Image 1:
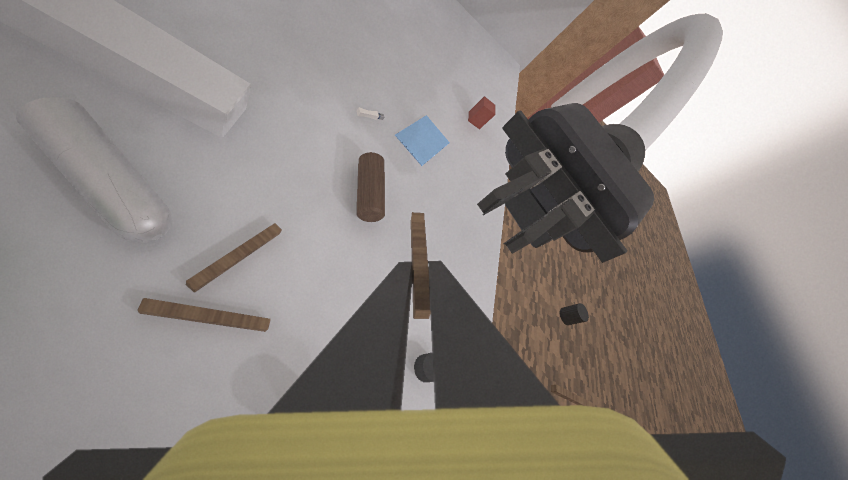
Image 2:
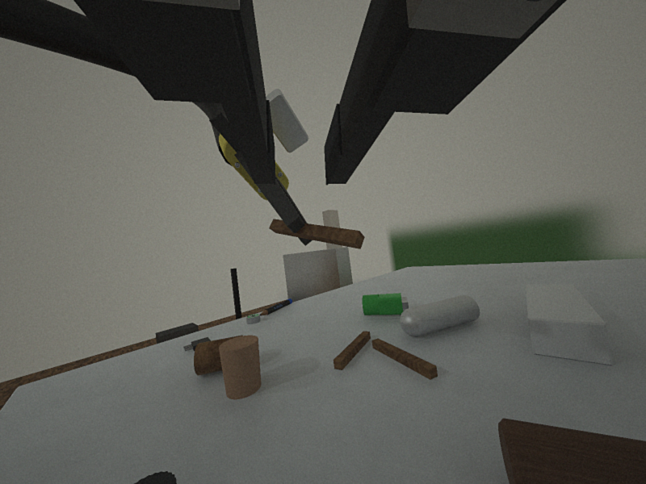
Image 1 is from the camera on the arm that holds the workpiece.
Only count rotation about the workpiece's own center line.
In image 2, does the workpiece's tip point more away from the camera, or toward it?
Toward

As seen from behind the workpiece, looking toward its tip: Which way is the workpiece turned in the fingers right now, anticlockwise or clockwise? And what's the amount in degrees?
Clockwise, 9°

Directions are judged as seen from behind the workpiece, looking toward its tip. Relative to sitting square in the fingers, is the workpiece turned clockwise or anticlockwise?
Clockwise
